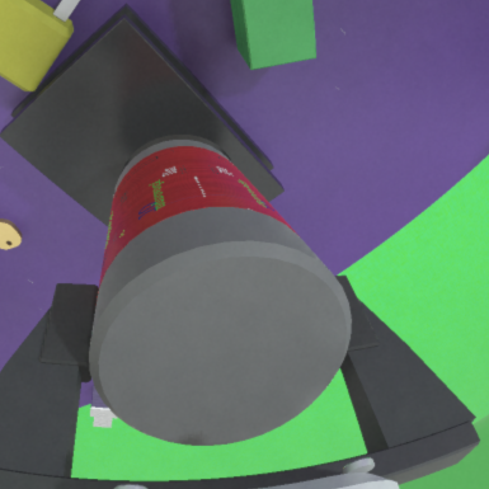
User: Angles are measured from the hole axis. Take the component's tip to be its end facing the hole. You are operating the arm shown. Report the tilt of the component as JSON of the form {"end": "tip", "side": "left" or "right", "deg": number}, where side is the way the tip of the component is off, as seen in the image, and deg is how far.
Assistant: {"end": "tip", "side": "left", "deg": 3}
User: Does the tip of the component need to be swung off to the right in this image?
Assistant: Yes.
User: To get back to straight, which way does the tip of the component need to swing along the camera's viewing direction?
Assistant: Toward the camera
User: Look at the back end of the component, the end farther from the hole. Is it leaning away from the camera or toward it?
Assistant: Toward it
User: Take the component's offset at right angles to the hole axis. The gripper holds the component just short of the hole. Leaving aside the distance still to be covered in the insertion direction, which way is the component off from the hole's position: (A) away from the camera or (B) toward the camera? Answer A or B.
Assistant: B
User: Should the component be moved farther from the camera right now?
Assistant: Yes
